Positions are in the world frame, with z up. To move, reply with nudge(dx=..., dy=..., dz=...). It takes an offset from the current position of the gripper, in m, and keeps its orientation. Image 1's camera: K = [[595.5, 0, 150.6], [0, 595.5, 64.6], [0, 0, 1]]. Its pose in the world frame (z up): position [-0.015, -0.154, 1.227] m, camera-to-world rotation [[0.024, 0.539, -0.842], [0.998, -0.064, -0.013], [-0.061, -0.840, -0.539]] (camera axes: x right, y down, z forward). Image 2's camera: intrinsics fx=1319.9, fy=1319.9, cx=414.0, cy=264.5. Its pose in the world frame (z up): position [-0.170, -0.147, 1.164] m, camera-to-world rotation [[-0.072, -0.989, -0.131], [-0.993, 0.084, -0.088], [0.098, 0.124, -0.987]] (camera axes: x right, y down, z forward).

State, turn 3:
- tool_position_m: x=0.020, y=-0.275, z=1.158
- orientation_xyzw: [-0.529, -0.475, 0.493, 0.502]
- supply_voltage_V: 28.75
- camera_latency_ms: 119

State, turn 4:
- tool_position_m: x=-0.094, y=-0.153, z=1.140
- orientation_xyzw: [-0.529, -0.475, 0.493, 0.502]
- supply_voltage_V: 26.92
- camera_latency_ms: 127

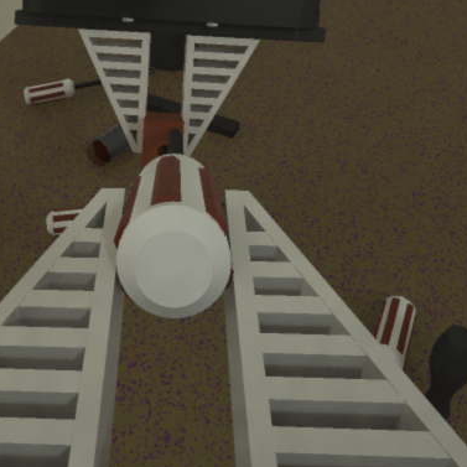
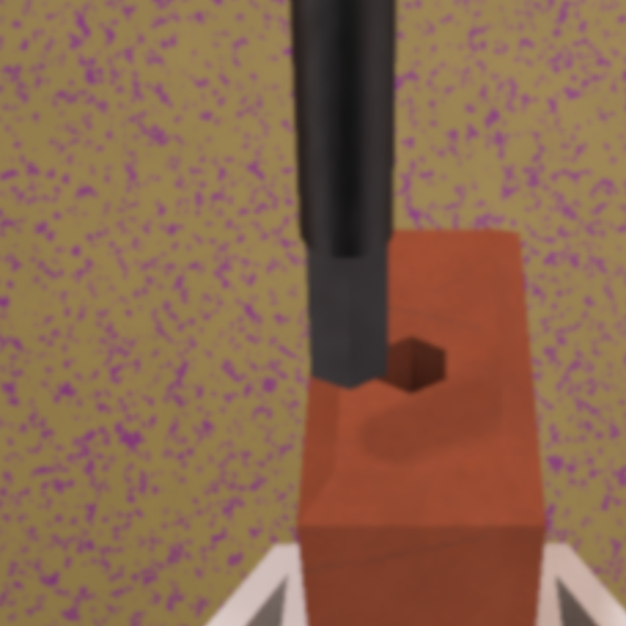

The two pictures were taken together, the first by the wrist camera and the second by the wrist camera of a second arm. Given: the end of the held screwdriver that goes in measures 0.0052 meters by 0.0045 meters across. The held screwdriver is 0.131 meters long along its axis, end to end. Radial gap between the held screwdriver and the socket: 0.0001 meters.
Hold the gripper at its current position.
nudge(dx=0.000, dy=0.000, dz=0.000)

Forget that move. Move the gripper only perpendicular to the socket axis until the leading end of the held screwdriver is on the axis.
nudge(dx=0.004, dy=-0.005, dz=-0.006)
